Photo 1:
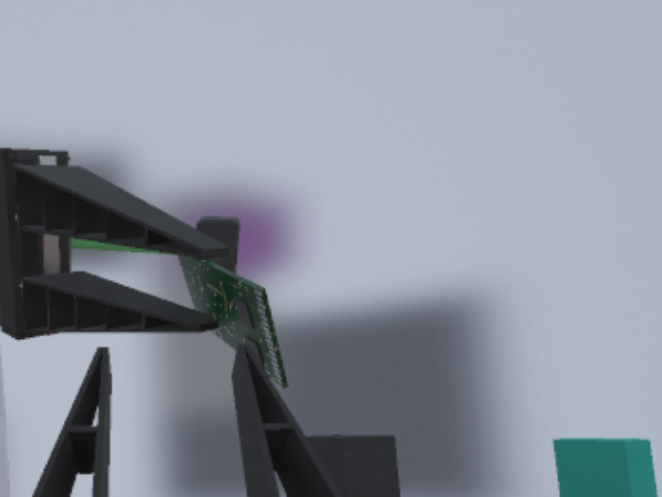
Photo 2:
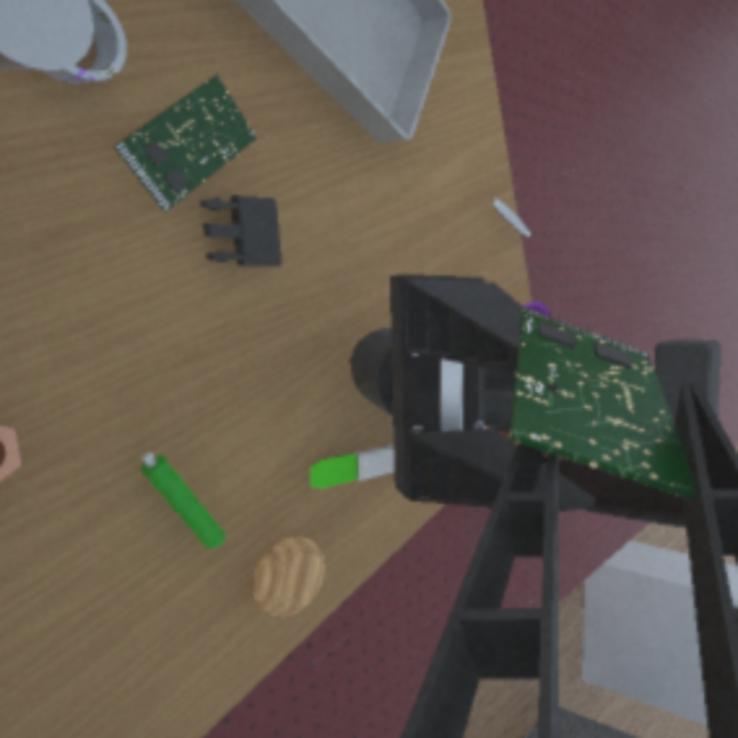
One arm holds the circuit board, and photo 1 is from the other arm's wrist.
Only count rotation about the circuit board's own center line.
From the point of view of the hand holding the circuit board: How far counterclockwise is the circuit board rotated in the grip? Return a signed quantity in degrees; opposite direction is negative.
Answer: -23

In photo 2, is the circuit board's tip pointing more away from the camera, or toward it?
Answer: Away

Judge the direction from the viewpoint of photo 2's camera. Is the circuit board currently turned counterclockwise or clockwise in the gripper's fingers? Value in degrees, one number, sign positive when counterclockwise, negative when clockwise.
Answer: -23

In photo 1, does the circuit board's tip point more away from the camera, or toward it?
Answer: Toward
